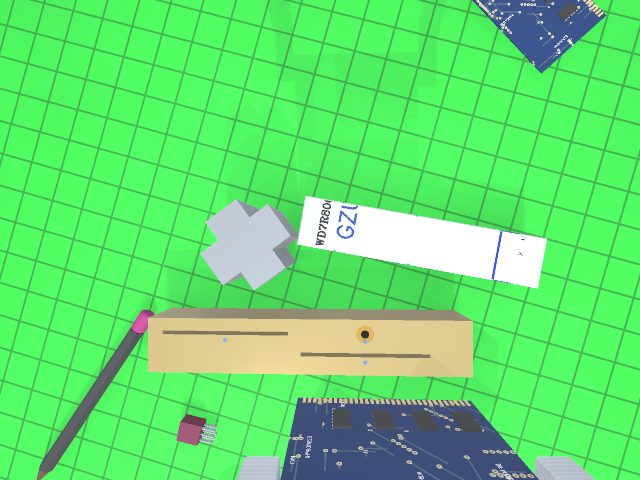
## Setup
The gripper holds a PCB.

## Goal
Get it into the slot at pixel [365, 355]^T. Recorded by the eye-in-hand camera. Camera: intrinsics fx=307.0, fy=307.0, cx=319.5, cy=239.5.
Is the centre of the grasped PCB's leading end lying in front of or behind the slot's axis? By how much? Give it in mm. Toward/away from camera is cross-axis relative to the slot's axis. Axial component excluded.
4 mm behind
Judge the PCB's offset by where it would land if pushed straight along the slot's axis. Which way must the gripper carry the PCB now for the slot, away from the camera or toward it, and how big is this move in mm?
Toward the camera, 4 mm.
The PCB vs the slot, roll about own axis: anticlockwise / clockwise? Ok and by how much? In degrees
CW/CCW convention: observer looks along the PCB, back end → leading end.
0°
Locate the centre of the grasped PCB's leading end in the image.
(383, 400)
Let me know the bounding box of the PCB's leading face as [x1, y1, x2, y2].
[301, 397, 466, 404]
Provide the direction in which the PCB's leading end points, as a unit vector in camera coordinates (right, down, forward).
[0.04, 0.00, 1.00]
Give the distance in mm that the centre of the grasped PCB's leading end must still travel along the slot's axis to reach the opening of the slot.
39 mm
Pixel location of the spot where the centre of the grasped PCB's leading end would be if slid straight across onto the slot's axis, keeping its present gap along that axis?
(376, 393)
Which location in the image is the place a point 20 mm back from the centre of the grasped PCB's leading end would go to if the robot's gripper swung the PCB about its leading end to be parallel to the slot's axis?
(393, 432)
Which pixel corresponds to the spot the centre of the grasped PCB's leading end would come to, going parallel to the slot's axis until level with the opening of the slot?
(370, 361)
